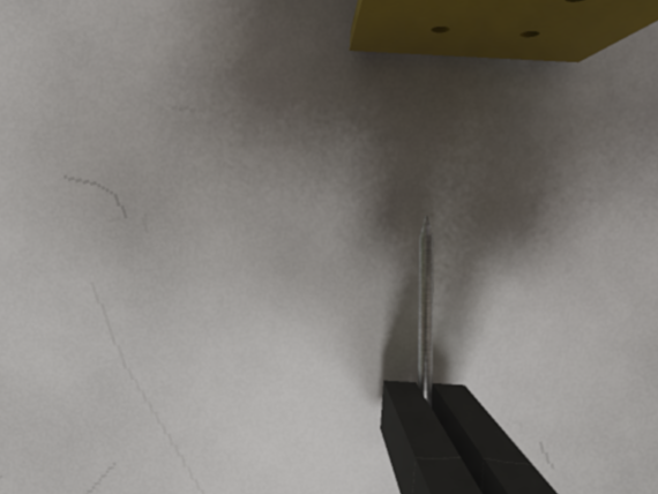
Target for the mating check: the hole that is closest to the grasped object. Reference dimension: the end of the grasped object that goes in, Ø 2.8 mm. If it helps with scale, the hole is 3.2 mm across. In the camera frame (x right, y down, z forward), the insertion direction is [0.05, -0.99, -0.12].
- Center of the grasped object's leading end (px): [426, 215]
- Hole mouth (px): [440, 29]
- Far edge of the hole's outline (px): [440, 32]
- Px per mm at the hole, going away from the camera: 2.0
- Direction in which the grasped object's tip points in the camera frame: [-0.03, -0.98, -0.18]
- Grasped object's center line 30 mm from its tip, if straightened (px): [414, 366]
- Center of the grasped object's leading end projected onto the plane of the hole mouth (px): [441, 38]
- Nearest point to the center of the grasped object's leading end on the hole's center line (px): [425, 215]

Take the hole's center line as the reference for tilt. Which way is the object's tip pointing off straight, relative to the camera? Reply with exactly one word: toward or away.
toward

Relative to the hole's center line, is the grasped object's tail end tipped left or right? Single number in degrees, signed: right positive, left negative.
4

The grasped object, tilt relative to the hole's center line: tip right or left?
Left

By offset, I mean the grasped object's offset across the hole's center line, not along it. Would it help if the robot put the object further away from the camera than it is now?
No
